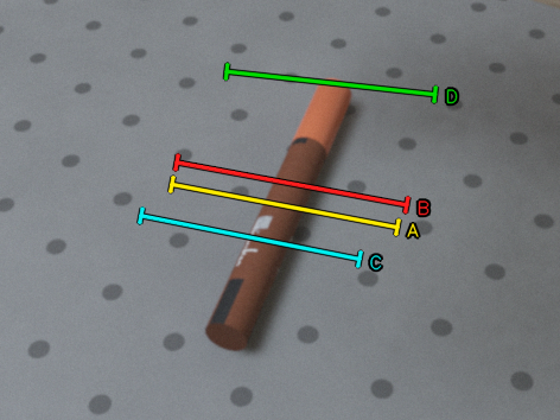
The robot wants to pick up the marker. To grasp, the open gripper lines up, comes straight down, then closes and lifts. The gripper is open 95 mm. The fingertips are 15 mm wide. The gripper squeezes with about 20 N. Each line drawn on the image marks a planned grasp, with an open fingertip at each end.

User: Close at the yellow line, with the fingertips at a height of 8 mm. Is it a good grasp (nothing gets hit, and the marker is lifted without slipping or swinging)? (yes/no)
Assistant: yes
